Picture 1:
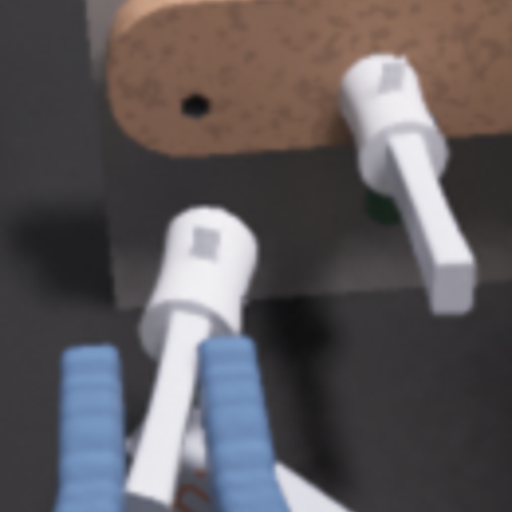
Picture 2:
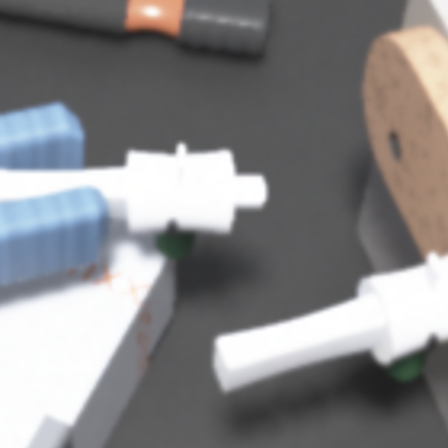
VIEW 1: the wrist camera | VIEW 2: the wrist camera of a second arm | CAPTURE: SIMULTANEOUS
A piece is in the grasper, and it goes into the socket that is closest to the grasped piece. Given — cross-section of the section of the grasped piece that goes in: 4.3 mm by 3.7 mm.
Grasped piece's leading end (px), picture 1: (217, 221)
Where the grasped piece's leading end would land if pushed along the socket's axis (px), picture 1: (201, 117)
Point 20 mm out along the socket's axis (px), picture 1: (211, 205)
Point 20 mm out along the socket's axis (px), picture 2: (267, 179)
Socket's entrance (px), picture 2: (395, 146)
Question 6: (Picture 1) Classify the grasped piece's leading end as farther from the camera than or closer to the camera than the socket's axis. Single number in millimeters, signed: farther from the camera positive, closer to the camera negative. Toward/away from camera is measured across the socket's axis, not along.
2.1
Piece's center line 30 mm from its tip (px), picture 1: (167, 424)
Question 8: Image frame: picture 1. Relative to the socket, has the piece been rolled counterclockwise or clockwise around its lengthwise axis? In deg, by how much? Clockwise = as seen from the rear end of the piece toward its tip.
Can't tell exactly from this view: probably between 21° clockwise and 17° counterclockwise. I'd look again from closer, or from another side.
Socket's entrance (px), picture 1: (196, 107)
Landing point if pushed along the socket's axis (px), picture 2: (394, 158)
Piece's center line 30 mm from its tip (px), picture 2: (51, 194)
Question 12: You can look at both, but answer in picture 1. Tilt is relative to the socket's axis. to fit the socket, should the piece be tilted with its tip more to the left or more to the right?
left
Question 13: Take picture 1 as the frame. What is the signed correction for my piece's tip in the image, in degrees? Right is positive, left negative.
-16°
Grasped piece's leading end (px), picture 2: (262, 192)
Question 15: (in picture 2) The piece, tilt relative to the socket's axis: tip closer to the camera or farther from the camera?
Closer
